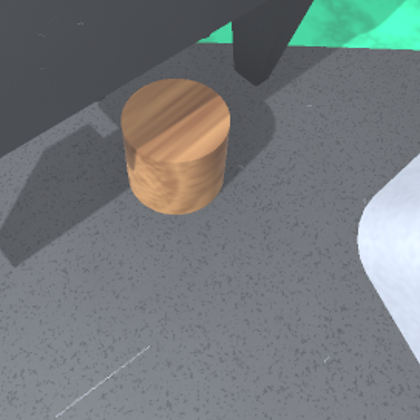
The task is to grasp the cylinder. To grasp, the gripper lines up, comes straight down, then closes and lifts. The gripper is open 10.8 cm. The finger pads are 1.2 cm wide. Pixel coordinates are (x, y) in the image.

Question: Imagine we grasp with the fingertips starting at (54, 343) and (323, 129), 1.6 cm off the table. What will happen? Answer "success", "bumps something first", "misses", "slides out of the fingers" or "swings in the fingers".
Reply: misses
